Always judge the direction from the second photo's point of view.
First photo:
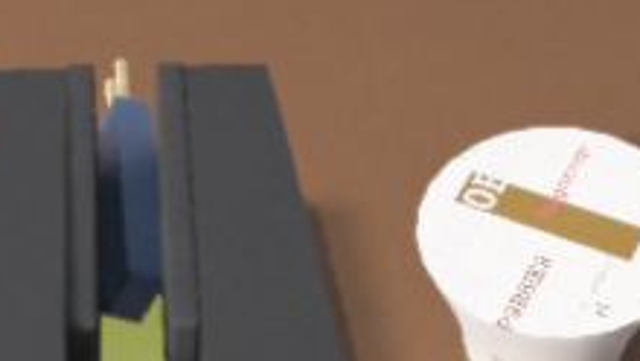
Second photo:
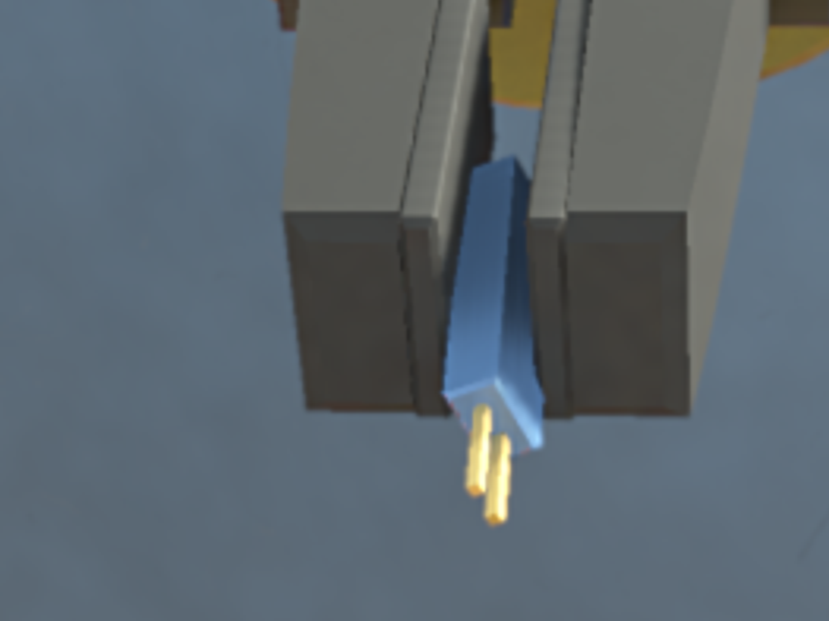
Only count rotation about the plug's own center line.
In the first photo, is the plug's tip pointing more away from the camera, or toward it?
Away
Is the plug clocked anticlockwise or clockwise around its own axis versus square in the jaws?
Anticlockwise
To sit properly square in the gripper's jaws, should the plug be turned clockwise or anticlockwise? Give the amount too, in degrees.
Clockwise, 22°
